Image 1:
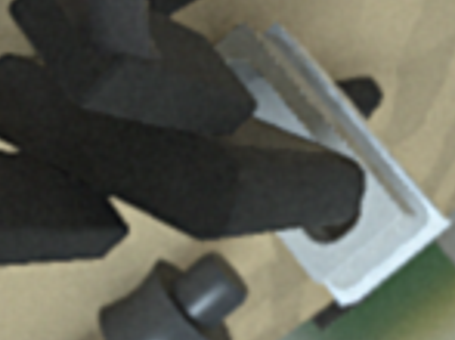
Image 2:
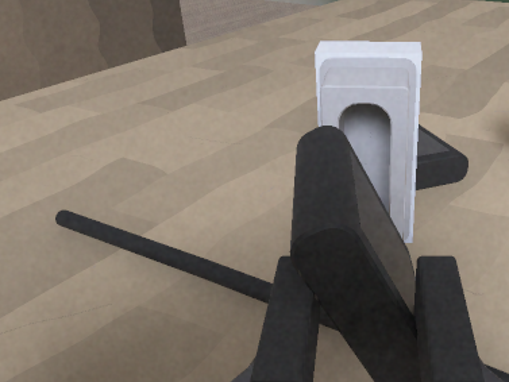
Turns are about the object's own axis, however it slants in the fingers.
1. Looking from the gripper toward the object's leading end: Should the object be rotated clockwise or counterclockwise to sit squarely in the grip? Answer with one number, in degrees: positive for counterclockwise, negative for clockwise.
-26

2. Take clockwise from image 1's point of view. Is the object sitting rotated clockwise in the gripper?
no

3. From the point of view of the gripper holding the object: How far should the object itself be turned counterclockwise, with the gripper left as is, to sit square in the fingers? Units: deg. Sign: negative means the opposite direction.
-26

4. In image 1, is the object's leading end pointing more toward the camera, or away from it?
away

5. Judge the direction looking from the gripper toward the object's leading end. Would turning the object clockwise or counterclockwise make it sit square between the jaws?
clockwise
